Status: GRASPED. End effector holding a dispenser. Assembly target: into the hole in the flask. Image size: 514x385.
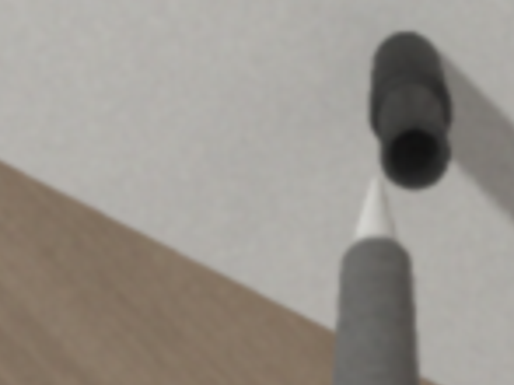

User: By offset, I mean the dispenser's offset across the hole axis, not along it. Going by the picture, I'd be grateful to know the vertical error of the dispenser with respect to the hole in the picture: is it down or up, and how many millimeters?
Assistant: Down, 4 mm
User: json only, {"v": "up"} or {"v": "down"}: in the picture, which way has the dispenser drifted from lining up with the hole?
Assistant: {"v": "down"}
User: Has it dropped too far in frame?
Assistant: Yes
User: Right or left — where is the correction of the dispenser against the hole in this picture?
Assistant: Right
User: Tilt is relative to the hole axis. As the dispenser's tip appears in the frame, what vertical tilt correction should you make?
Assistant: Tip tilted down
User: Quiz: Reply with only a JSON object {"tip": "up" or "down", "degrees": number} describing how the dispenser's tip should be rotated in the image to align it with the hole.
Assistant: {"tip": "down", "degrees": 6}
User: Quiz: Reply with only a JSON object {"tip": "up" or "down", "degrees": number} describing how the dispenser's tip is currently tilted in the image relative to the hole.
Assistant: {"tip": "up", "degrees": 6}
